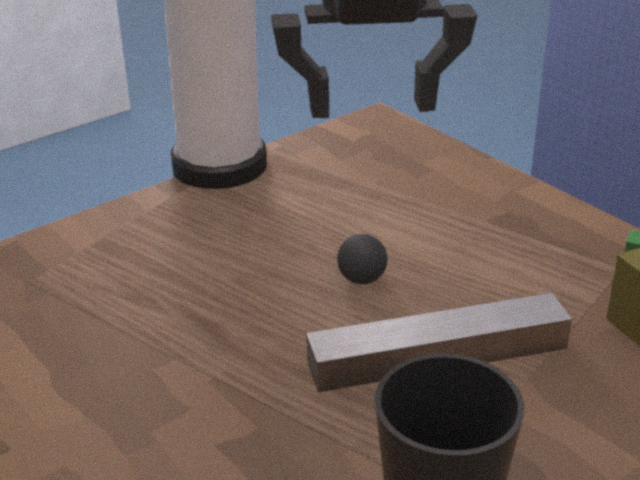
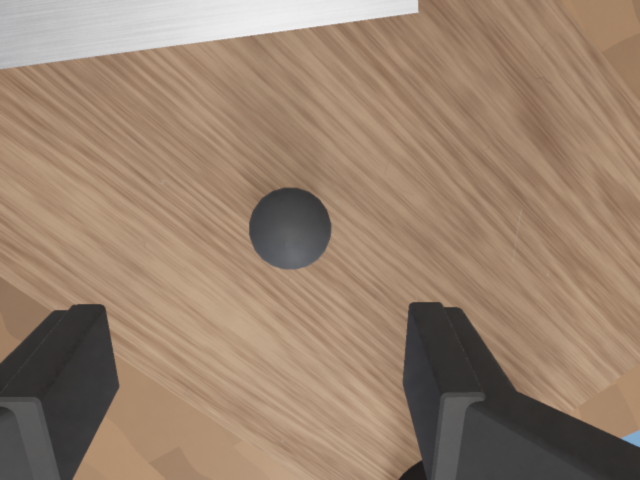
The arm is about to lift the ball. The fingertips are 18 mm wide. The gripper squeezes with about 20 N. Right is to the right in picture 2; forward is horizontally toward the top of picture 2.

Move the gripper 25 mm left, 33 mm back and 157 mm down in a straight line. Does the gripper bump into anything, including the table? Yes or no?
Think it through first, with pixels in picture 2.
Path of the gripper's tip: (260, 346) to (239, 223)
Height above the table: 161 mm to 4 mm
After 130 mm, a finger hits the ball at (310, 239).
Answer: Yes
